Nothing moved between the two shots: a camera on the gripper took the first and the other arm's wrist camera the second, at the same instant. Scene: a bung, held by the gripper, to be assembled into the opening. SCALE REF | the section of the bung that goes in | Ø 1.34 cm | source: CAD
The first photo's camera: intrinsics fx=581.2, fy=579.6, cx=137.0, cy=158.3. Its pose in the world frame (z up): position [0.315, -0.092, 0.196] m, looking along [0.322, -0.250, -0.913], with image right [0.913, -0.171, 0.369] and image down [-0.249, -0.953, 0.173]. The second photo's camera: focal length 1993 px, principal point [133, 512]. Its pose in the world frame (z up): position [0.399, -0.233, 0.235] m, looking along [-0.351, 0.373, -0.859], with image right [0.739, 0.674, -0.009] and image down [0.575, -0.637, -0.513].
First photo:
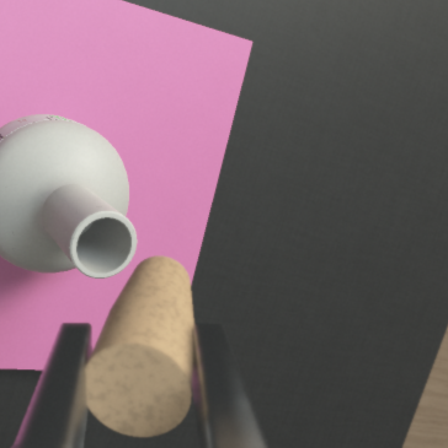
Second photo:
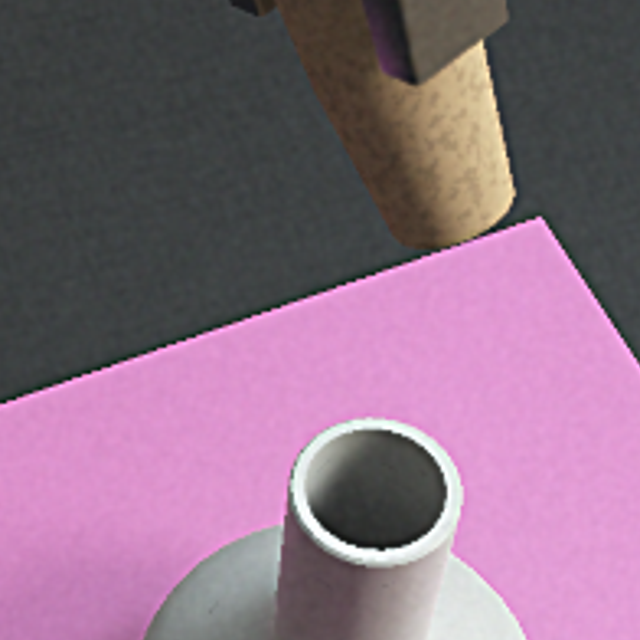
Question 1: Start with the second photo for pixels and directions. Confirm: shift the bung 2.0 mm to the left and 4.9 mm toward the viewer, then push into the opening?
No. Swing the bung's rear end 26.8° to the right and 16.0° toward the viewer, pivoting on its leading end. Then make that move, and guide it straight in.
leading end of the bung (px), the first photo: [160, 282]
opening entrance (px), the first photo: [104, 245]
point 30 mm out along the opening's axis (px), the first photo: [155, 294]
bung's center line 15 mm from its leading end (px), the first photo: [149, 330]
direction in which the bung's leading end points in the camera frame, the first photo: [0.15, -0.28, 0.95]
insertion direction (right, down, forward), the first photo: [-0.37, -0.17, 0.91]
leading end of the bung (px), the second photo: [452, 210]
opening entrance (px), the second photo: [375, 488]
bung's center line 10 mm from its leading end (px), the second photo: [413, 106]
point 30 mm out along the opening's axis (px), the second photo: [409, 298]
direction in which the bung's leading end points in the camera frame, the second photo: [0.39, 0.73, 0.56]
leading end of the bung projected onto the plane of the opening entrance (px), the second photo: [404, 450]
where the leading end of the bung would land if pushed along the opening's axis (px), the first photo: [97, 225]

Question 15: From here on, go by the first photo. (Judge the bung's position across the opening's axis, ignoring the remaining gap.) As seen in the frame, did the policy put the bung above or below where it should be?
Above

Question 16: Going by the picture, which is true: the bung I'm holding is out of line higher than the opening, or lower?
higher
